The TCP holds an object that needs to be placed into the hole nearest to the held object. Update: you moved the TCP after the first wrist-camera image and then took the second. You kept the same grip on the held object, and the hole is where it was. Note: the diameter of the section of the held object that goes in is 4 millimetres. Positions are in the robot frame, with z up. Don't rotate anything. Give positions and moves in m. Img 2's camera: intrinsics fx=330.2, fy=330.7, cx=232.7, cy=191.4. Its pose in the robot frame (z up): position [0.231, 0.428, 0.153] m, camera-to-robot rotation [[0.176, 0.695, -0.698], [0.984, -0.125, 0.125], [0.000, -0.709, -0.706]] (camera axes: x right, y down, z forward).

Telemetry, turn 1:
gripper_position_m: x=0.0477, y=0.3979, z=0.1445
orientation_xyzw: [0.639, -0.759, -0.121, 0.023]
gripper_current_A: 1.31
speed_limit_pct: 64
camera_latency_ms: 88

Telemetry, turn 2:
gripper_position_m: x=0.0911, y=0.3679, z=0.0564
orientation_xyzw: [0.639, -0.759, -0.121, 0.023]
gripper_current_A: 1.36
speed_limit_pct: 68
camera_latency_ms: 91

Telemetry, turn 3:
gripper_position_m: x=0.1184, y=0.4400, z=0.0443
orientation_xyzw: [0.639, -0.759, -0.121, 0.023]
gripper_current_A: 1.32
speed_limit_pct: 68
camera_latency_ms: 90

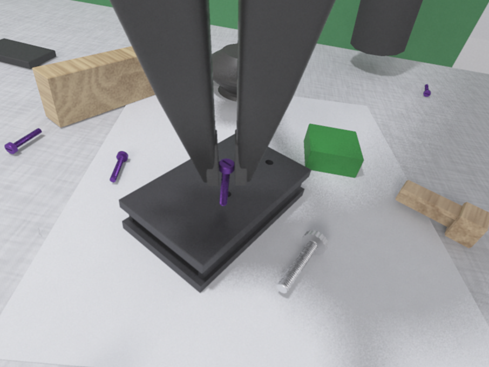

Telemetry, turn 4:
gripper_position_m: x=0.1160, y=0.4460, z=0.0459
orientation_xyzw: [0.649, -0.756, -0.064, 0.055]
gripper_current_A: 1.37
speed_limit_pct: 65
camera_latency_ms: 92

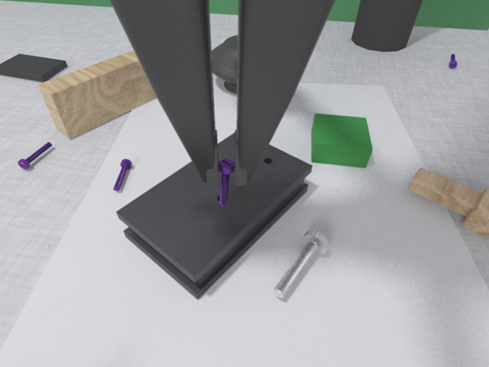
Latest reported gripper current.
1.37 A
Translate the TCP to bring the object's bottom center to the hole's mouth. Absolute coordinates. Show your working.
Now at x=0.1160, y=0.4460, z=0.0459
Move by x=-0.0093, y=0.0006, z=-0.0059
x: 0.1160 - 0.0093 = 0.1067
y: 0.4460 + 0.0006 = 0.4466
z: 0.0459 - 0.0059 = 0.0400
Answer: x=0.1067, y=0.4466, z=0.0400
